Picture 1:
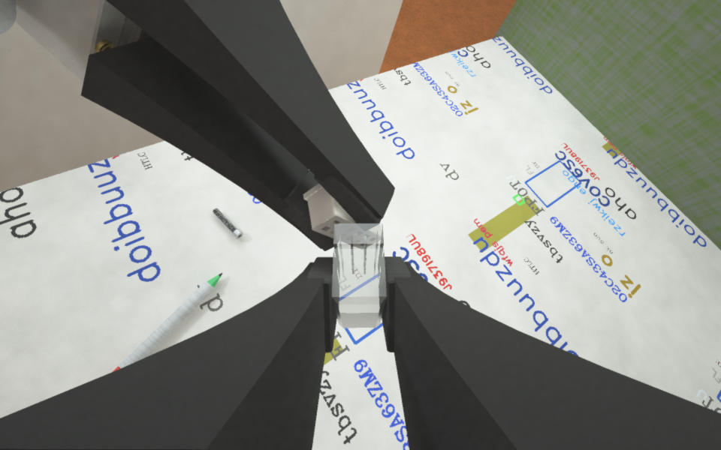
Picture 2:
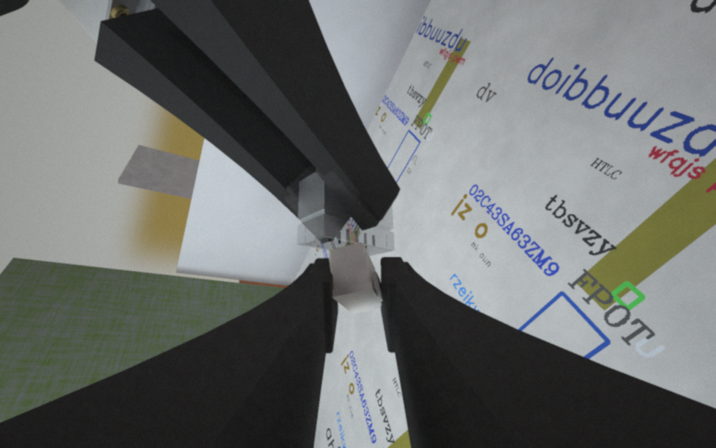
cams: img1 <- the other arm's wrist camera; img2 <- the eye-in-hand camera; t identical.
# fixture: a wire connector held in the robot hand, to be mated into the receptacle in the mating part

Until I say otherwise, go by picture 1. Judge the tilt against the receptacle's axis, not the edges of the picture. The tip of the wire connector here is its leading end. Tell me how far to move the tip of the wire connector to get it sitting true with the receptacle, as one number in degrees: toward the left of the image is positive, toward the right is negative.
12°

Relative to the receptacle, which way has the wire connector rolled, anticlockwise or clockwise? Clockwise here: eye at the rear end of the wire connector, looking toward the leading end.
clockwise
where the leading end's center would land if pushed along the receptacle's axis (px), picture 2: (353, 246)

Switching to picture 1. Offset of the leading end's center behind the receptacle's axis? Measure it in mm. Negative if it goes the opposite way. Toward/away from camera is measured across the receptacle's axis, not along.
0.1

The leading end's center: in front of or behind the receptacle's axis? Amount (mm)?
0.1 mm behind
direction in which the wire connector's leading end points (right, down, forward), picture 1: [0.20, 0.85, -0.49]
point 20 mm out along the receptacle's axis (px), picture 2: (348, 307)
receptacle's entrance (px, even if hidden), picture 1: (358, 246)
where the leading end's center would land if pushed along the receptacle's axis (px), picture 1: (350, 246)
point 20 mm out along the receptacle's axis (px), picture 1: (358, 198)
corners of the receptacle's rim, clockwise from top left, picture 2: (303, 244), (324, 237), (389, 250), (366, 255)
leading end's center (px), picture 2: (353, 260)
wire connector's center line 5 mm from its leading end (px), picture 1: (347, 222)
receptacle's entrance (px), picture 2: (348, 247)

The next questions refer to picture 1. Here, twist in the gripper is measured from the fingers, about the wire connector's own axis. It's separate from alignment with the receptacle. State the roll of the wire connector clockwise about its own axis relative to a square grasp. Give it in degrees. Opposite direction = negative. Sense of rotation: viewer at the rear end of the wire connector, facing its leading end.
-10
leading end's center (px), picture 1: (350, 234)

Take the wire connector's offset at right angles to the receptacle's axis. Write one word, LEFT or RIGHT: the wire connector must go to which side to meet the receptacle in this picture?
RIGHT

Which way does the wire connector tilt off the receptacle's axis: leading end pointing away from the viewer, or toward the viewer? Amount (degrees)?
1° toward

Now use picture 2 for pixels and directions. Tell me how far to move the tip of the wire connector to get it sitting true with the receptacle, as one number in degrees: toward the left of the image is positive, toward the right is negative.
-8°

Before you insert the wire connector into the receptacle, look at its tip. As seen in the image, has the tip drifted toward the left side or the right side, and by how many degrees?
The left side, 8 degrees
